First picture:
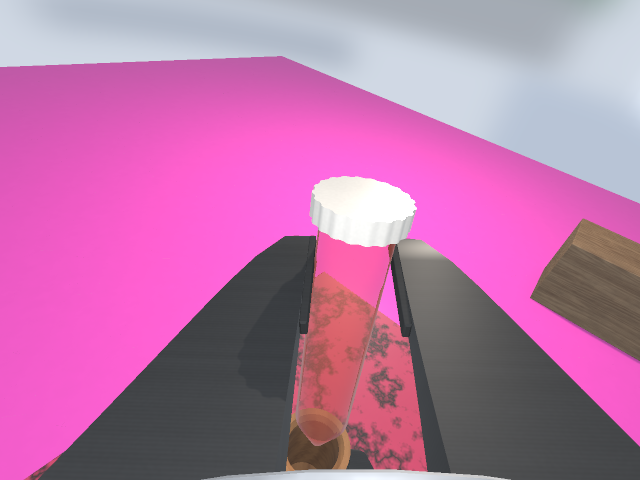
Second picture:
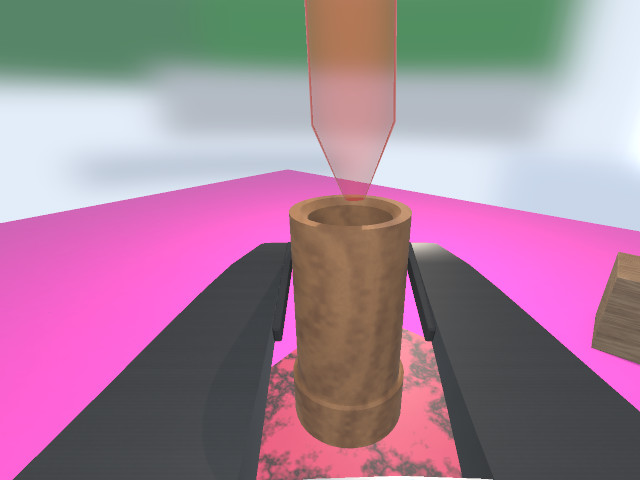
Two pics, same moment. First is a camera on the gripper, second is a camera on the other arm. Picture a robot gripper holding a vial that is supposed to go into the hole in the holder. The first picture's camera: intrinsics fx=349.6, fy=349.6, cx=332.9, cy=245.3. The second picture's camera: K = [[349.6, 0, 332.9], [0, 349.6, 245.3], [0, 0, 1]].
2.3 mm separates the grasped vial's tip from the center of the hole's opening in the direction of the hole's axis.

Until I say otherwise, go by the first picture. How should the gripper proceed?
Tilt the vial's rear end 3 deg to the right and 5 deg nearer to the camera, pivoting on its tip. Move the vial 0.9 mm to the left and 1.7 mm nearer to the camera. Then slide it straight in.
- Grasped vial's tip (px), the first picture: [317, 439]
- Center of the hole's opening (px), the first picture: [313, 445]
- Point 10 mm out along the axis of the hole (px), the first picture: [316, 435]
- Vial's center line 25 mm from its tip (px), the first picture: [324, 404]
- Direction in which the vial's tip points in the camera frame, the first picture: [-0.13, 0.84, 0.53]
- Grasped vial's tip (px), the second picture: [354, 199]
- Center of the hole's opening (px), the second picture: [350, 209]
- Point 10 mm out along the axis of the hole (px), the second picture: [350, 171]
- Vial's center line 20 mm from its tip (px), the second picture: [353, 119]
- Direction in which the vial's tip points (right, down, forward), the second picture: [0.04, 0.96, 0.28]
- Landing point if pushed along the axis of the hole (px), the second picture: [354, 207]
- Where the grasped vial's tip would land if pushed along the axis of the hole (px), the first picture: [316, 442]
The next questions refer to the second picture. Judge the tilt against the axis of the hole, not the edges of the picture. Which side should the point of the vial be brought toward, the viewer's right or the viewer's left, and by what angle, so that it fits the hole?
The viewer's left, 2°
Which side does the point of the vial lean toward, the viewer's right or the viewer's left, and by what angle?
The viewer's right, 2°
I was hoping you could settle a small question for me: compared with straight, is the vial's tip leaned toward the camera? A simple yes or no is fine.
Yes
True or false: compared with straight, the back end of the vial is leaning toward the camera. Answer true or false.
false
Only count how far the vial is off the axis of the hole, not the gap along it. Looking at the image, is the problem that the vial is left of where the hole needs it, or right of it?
It's right of it.
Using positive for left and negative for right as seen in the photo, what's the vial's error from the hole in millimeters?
-1.2 mm
